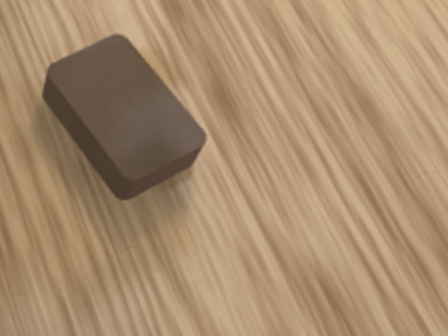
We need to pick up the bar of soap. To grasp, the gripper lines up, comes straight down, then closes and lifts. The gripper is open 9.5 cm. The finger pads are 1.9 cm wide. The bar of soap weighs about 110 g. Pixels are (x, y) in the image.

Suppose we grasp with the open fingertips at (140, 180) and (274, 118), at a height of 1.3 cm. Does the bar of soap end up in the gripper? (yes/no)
no
